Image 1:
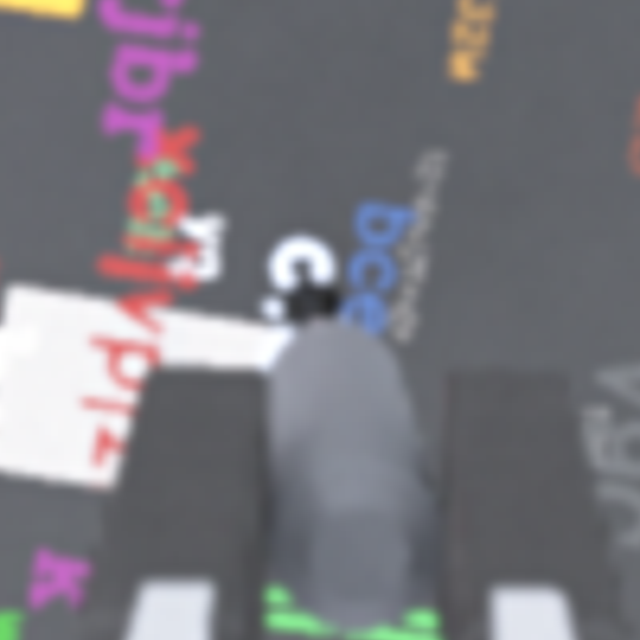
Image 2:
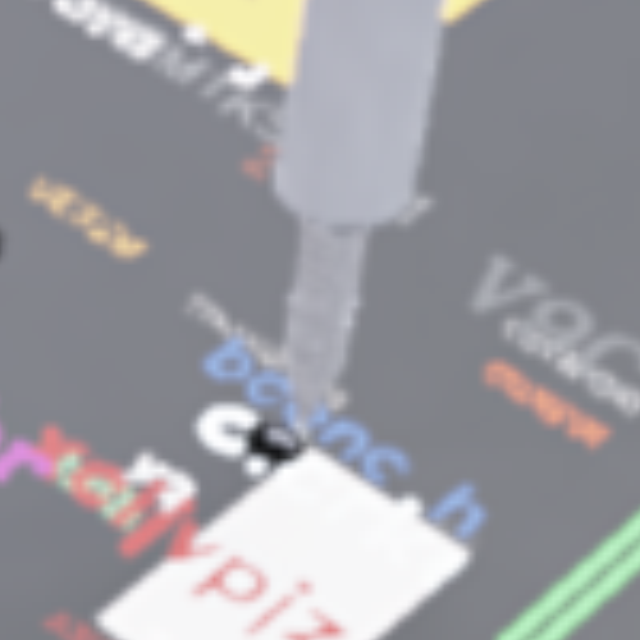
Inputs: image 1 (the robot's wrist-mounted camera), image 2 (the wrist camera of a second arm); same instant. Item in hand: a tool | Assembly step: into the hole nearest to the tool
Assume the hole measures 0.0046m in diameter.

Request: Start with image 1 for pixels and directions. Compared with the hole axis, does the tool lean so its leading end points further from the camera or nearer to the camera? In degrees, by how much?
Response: 6° further
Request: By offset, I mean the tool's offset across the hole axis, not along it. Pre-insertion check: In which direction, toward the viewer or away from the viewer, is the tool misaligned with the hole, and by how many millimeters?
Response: Away from the viewer, 1.2 mm
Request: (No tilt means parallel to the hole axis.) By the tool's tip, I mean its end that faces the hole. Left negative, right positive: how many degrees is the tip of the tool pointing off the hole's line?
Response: -2°
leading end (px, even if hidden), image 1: [323, 332]
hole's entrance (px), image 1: [311, 308]
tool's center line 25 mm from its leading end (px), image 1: [334, 402]
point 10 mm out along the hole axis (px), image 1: [309, 346]
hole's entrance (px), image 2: [274, 443]
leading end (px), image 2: [302, 425]
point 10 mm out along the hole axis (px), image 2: [303, 339]
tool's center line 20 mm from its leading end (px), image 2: [341, 192]
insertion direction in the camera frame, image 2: [-0.04, 0.66, 0.75]
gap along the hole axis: 1.9 mm
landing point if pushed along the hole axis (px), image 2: [296, 444]
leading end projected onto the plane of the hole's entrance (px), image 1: [323, 325]
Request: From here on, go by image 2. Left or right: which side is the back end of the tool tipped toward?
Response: Left
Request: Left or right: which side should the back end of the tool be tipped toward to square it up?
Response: Right
